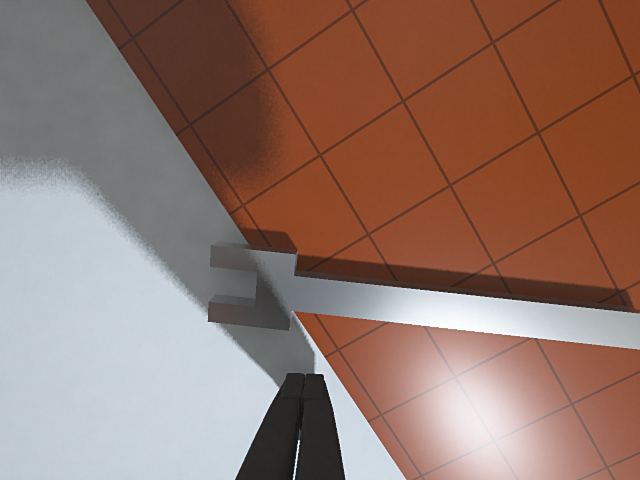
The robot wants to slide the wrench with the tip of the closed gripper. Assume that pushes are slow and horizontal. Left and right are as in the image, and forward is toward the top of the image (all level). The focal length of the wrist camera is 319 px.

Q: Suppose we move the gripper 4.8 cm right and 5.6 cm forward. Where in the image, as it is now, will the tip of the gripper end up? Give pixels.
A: (430, 262)

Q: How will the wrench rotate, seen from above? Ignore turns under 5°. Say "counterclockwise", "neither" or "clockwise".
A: clockwise
